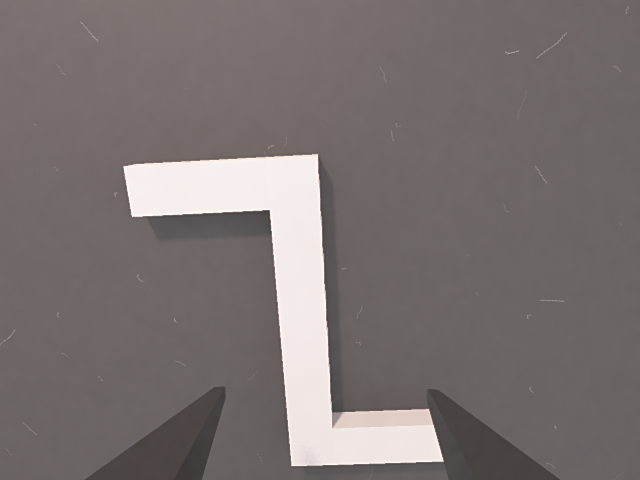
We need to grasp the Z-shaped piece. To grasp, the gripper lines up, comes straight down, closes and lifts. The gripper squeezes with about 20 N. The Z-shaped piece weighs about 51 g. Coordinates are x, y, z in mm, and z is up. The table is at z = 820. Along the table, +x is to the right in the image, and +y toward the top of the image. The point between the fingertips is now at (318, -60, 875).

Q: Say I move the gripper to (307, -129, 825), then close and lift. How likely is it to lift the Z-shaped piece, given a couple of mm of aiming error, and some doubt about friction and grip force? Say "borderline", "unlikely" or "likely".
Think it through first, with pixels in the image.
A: Open fingertips: (236, 455) and (372, 457)
Their height above the table: 5 mm
Way in: a finger hits the Z-shaped piece at (373, 463).
Answer: unlikely

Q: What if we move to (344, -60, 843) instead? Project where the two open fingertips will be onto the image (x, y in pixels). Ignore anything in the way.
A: (309, 344) and (475, 346)

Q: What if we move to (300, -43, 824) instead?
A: (211, 286) and (362, 287)
